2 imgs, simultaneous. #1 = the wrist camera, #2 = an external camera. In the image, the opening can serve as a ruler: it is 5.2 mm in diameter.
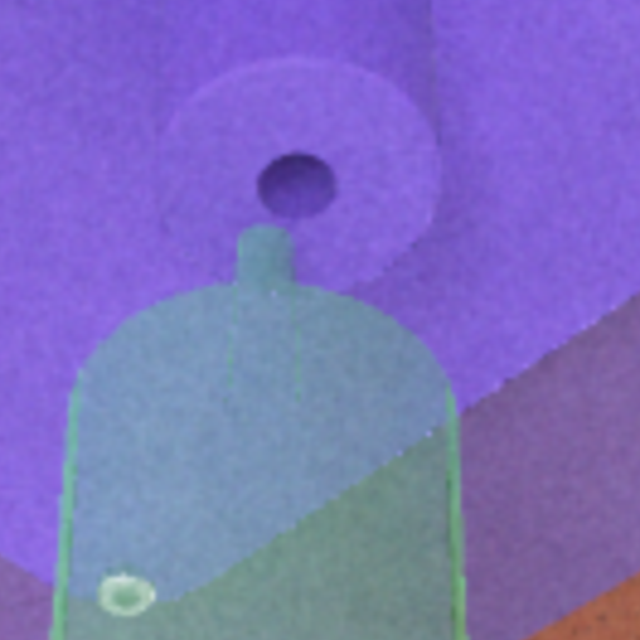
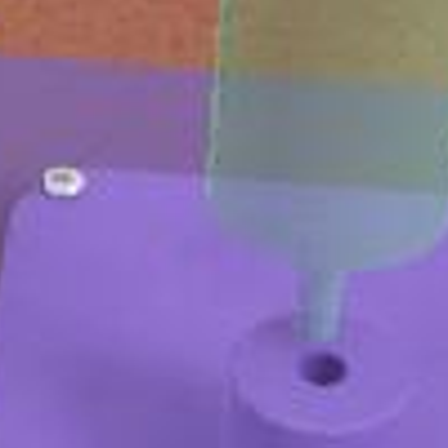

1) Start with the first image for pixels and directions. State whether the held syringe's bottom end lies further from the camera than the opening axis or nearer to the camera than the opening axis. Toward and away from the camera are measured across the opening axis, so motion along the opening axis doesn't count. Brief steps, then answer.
The first image: tip at (265, 246), opening at (297, 186)
The second image: tip at (316, 329), opening at (321, 368)
Let g be the gap along the axis, d the offset away from the first image's camera, and s the offset to the right in the first image
s ≈ -2.1 mm
In the first image it looks 3.6 mm out along the axis: 0.63 g + 0.78 d + 0.01 s = 3.6
In the second image it looks -0.9 mm across the axis (right is positive): -0.76 d - 0.65 s = -0.9
Solving: g = 2.1 mm, d = 3.0 mm
Answer: Further
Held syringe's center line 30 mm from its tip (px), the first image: (259, 604)
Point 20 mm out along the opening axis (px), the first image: (300, 411)
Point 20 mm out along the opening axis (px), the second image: (340, 208)
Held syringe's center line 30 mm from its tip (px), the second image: (344, 77)
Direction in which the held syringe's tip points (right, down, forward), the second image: [-0.04, 0.76, 0.65]
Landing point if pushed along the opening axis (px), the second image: (314, 345)
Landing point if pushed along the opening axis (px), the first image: (265, 225)
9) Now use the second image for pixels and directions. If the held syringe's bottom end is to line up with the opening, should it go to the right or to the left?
Right
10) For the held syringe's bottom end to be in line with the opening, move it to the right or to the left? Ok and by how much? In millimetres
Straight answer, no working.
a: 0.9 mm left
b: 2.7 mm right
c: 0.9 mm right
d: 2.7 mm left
c
